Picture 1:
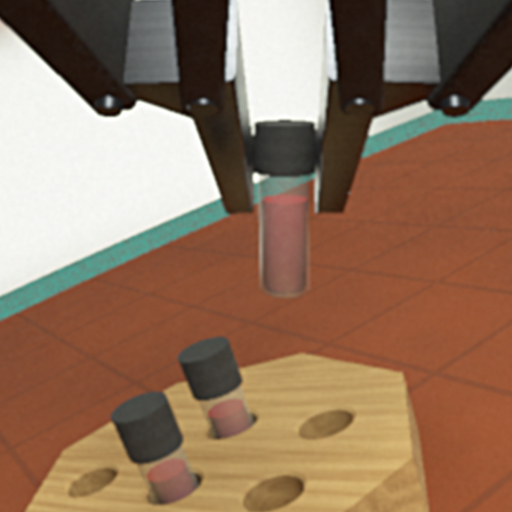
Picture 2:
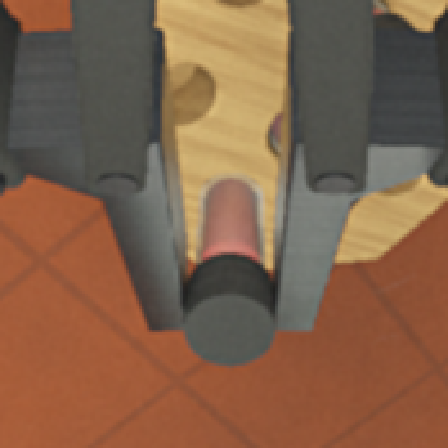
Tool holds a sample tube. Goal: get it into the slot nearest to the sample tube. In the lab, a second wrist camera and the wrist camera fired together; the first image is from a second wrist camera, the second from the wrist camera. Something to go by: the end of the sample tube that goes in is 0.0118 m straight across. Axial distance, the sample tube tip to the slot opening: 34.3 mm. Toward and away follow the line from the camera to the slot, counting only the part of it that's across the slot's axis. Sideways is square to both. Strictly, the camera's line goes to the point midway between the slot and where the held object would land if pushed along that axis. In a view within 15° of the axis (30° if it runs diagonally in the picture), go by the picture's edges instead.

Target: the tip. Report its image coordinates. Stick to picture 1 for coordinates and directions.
(284, 291)
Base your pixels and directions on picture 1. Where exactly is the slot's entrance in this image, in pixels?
(325, 421)
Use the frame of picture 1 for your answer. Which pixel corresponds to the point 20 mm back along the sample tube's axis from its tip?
(284, 209)
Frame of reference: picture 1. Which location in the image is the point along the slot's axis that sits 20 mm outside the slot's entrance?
(302, 351)
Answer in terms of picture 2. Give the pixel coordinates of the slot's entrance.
(184, 97)
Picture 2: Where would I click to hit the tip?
(231, 196)
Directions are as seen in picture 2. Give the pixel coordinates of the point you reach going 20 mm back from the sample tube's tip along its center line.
(230, 257)
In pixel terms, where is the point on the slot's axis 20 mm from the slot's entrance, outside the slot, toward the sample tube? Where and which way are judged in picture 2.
(210, 140)
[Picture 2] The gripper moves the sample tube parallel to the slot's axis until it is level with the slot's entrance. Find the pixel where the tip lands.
(184, 115)
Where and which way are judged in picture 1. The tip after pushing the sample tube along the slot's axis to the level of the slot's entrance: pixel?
(324, 413)
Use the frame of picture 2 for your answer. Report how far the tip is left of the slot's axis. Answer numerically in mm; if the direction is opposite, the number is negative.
2.0
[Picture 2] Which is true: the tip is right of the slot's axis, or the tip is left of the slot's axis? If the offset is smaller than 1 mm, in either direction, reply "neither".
left
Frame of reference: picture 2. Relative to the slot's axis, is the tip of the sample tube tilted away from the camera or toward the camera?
away
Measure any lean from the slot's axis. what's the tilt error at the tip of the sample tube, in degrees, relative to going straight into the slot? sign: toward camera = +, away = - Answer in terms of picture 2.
-8°
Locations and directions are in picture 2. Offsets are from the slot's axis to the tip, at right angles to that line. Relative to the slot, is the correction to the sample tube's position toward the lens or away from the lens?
Toward the lens
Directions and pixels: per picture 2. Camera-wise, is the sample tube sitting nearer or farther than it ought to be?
farther
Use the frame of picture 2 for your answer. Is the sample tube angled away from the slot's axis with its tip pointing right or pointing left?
right
